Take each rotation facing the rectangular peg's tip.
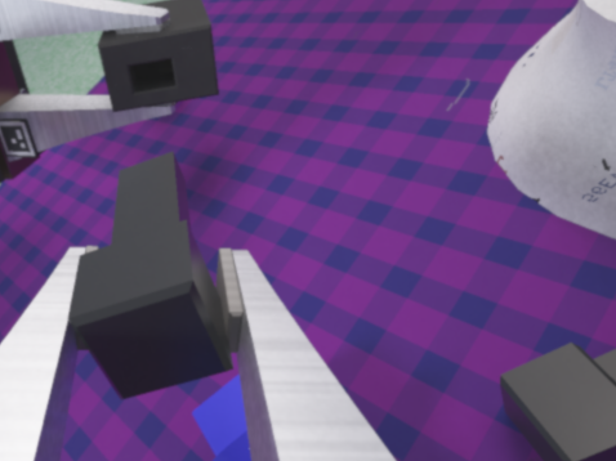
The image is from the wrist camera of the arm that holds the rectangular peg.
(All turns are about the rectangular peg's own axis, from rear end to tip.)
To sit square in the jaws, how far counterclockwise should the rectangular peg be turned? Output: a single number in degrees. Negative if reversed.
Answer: 22
